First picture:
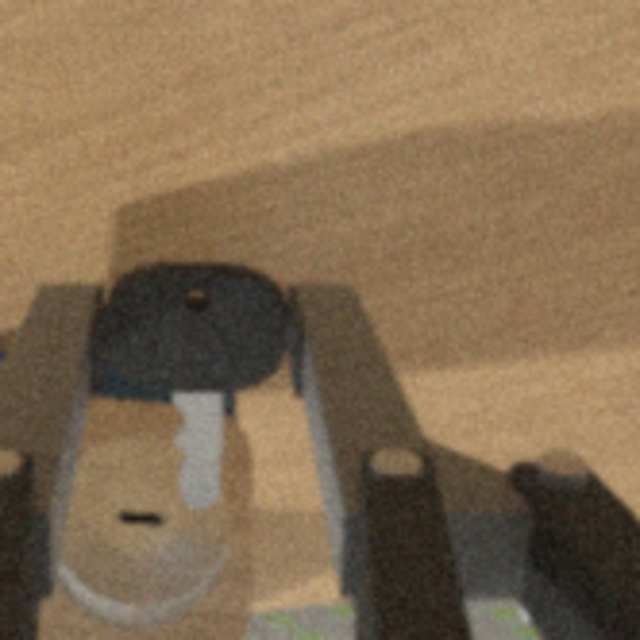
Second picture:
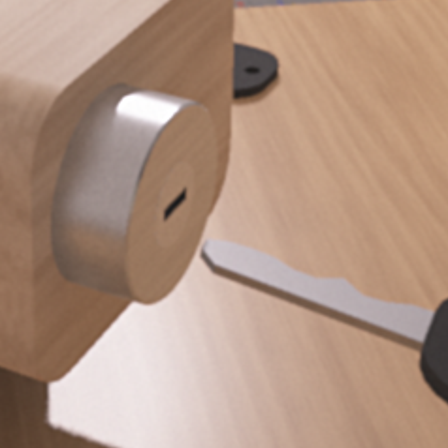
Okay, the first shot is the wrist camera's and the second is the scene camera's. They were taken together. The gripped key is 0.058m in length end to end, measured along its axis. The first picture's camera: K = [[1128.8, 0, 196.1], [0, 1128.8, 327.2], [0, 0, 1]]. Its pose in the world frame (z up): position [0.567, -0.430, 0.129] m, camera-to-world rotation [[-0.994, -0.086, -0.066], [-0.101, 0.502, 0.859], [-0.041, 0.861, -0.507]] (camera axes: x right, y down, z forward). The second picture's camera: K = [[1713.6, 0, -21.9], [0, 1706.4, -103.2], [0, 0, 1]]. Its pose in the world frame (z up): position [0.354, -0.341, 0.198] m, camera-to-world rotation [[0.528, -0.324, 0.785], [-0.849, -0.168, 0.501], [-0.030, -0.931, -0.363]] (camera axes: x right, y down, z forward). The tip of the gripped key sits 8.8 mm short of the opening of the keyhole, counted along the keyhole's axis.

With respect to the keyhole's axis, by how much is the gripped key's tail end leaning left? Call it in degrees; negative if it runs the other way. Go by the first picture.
7
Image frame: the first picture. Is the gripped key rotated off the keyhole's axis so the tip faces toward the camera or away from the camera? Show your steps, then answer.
If it were straight, the gripped key would be seen about 22° from end-on
It's seen about 31° from end-on
Its tail end leans 31 - 22 = 9° away from the camera, so its tip points toward the camera
Answer: toward
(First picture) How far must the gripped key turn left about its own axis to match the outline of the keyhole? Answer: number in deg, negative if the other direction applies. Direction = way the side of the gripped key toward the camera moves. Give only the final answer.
1
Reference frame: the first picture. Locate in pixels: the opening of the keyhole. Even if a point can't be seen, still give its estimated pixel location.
(140, 518)
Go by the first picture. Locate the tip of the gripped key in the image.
(196, 504)
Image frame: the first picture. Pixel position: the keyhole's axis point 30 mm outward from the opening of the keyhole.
(152, 447)
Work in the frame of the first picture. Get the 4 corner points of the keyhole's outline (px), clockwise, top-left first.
(117, 510), (163, 514), (163, 526), (116, 523)
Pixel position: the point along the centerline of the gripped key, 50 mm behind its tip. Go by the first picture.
(196, 309)
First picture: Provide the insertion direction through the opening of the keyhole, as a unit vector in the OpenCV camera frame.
[-0.10, 0.50, 0.86]
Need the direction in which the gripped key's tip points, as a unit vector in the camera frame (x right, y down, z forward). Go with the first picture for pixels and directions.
[0.00, 0.64, 0.77]
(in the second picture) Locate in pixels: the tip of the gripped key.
(203, 247)
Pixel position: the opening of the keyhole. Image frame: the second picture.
(174, 204)
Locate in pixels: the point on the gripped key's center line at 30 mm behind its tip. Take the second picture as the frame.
(404, 322)
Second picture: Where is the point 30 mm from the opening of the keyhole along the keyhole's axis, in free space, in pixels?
(363, 257)
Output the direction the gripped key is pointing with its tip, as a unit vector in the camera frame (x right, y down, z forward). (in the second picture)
[-0.89, -0.28, 0.35]
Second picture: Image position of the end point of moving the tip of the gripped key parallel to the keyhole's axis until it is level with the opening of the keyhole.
(148, 231)
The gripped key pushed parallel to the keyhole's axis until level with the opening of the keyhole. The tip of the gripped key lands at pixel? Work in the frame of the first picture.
(191, 522)
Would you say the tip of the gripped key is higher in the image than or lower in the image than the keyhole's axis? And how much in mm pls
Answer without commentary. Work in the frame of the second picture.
lower, 5.0 mm
